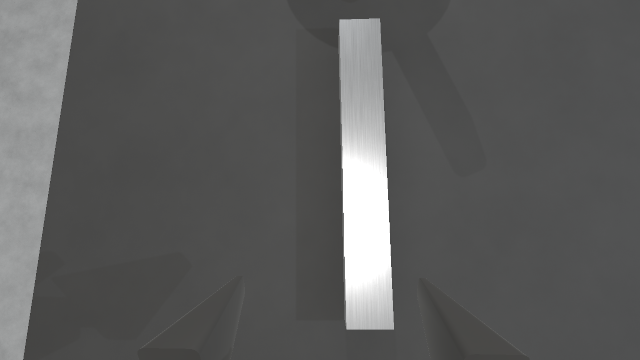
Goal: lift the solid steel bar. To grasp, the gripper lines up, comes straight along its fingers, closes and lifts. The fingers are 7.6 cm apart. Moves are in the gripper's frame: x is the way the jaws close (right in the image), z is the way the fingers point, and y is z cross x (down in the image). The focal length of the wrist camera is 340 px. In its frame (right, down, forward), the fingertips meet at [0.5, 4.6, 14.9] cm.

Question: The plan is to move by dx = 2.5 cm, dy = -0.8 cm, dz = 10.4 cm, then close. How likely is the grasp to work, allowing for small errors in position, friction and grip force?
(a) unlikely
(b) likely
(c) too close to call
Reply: c

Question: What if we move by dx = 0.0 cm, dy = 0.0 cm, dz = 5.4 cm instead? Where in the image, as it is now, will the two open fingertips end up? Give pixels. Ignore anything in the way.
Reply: [265, 218] and [396, 219]

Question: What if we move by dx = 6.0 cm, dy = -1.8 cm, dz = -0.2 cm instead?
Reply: [385, 253] and [574, 255]

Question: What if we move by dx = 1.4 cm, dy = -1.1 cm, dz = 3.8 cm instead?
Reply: [284, 218] and [429, 219]

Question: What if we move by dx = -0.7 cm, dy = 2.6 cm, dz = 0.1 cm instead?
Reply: [235, 324] and [395, 327]
